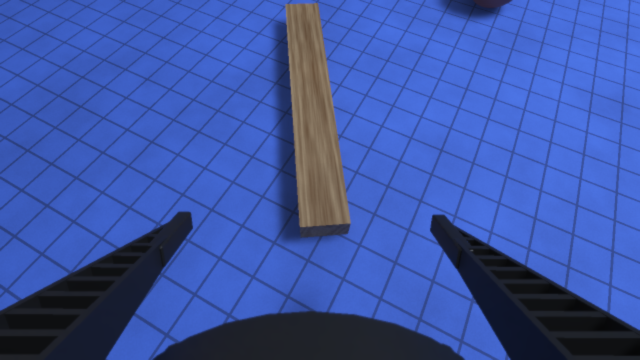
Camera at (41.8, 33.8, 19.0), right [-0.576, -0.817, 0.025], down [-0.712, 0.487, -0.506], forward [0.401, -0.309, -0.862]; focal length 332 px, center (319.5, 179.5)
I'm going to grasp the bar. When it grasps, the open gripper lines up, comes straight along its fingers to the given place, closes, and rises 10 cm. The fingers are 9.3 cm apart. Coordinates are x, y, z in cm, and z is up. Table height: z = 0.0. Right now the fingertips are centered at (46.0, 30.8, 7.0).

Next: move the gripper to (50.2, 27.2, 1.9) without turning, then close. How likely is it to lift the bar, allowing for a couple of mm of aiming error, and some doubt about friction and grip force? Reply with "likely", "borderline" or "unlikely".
borderline

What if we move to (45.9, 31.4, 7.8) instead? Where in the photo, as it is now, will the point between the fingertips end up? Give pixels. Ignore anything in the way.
(300, 223)

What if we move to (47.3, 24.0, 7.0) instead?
(416, 124)

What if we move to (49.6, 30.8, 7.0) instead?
(264, 157)

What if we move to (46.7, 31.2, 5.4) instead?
(296, 228)

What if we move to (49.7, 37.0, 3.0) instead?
(161, 262)

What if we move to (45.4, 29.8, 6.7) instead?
(341, 222)

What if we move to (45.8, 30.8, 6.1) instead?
(315, 234)

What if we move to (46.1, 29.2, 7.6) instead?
(344, 193)
